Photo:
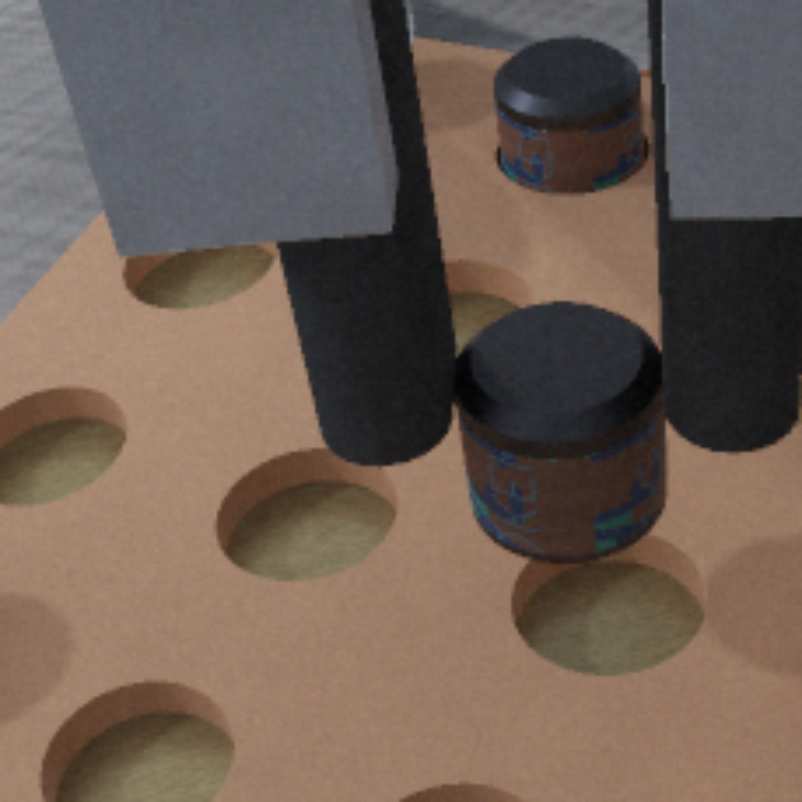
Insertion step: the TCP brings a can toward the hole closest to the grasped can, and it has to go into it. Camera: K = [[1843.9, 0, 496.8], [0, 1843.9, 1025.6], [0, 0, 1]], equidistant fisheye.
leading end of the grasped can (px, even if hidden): (569, 504)
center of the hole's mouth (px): (609, 599)
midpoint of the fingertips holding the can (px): (559, 384)
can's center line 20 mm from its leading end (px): (557, 368)
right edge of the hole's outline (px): (706, 593)
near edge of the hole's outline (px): (615, 675)
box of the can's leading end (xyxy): [491, 449, 649, 562]
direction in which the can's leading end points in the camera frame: [0.09, 0.46, 0.88]
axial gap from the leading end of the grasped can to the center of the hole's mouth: 17.4 mm
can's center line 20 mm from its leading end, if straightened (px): (557, 368)
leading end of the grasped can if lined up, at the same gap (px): (602, 495)
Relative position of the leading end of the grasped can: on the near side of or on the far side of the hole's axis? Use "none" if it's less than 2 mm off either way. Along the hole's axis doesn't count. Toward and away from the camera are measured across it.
none
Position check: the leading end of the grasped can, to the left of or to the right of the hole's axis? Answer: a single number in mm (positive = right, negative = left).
-3.6
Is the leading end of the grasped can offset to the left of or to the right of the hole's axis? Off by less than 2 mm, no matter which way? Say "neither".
left
